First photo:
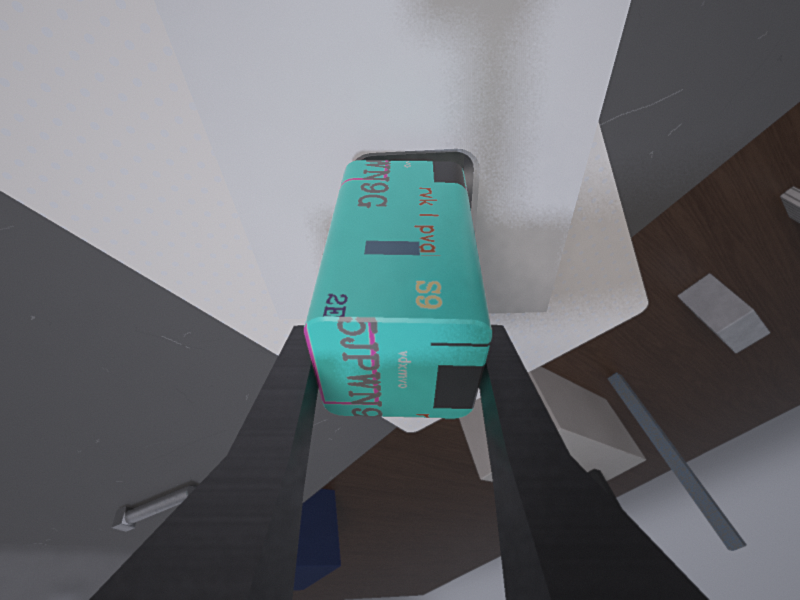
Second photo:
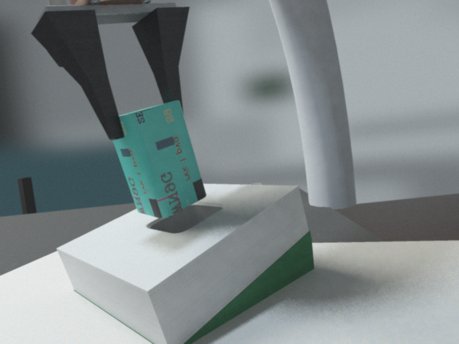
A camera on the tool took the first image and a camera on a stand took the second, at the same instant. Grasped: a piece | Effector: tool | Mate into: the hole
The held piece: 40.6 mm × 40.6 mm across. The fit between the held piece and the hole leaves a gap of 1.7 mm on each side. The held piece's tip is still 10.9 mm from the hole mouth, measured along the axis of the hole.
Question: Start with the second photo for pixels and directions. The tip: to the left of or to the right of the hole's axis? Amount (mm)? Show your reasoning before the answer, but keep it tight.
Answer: Tip at (172, 204), hole at (185, 215)
Gap along the axis ≈ 10.9 mm
Pushed straight in, it lands at (176, 217)
Its miss has a component of 9.1 px to the left
Scale that way ≈ 1.37 px/mm
Offset = 9.1 / 1.37 = 6.6 mm
Answer: 6.6 mm left
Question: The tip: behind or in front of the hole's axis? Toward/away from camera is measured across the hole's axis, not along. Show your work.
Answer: The second photo: tip at (172, 204), hole at (185, 215)
The first photo: tip at (403, 212), hole at (415, 210)
Let g be the gap along the axis, d the offset away from the second photo's camera, and s the offset to the right in the second photo
s ≈ -6.7 mm
In the second photo it looks 11.2 mm out along the axis: 0.95 g + 0.32 d = 11.2
In the first photo it looks 0.8 mm out along the axis: 0.52 g - 0.74 d + 0.43 s = 0.8
Solving: g = 10.9 mm, d = 2.7 mm
Answer: behind
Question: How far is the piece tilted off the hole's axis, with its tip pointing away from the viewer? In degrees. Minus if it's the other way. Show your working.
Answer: If it were straight, the piece would be seen about 74° from end-on
It's seen about 73° from end-on
Its rear end leans 74 - 73 = 1° toward the viewer, so its tip points away from the viewer
Answer: +1
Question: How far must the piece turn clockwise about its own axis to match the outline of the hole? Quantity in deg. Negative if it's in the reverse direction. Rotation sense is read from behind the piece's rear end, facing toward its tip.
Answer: -4
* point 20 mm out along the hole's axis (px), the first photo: (415, 240)
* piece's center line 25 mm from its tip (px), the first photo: (402, 256)
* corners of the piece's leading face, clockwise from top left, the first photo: (344, 161), (463, 162), (452, 255), (354, 254)
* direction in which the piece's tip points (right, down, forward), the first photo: [0.03, -0.71, 0.70]
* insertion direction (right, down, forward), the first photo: [0.02, -0.69, 0.72]
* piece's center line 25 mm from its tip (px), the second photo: (162, 172)
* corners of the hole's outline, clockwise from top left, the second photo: (145, 226), (189, 202), (226, 205), (180, 233)
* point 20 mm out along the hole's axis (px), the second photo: (177, 190)
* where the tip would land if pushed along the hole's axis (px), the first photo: (404, 197)
